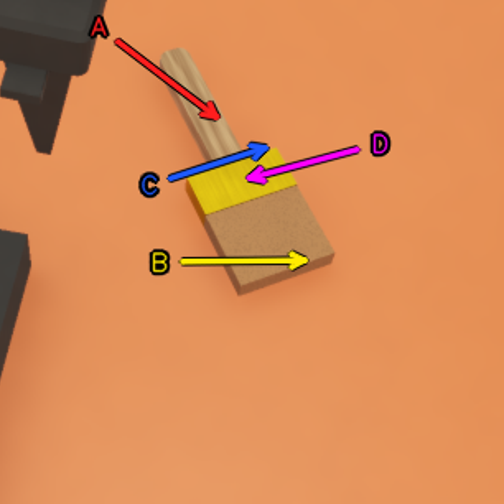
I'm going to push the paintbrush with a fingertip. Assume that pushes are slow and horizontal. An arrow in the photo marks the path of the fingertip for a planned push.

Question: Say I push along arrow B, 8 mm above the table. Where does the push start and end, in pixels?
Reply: From [182, 261] to [304, 260]

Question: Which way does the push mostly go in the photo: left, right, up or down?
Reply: right

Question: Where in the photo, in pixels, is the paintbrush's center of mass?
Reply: [237, 180]

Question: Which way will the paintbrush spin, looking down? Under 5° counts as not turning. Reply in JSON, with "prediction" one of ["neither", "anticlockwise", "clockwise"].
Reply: {"prediction": "anticlockwise"}
